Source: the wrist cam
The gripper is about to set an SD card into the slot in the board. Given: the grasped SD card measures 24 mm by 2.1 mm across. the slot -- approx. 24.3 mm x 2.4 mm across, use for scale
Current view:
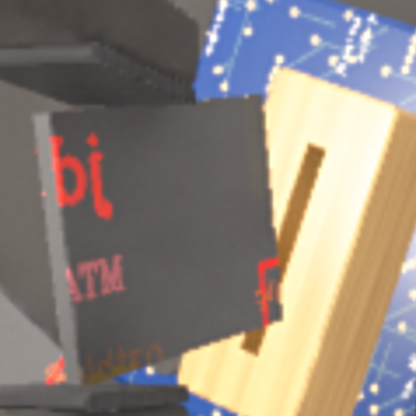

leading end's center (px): [266, 208]
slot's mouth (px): [281, 250]
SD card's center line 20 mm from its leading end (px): [145, 234]
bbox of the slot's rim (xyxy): [239, 143, 325, 357]
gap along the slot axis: 6.6 mm
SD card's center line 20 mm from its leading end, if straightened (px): [154, 189]
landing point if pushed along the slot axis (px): [297, 214]

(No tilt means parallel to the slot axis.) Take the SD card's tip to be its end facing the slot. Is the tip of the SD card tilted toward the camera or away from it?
toward

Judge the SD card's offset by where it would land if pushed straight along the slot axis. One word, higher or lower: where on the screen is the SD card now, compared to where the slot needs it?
higher

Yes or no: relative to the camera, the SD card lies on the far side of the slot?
No

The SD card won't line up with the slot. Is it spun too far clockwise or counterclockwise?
It's spun 20° too far counterclockwise.

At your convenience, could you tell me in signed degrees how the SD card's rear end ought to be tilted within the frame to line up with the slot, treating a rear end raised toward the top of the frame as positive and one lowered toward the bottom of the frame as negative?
+12°
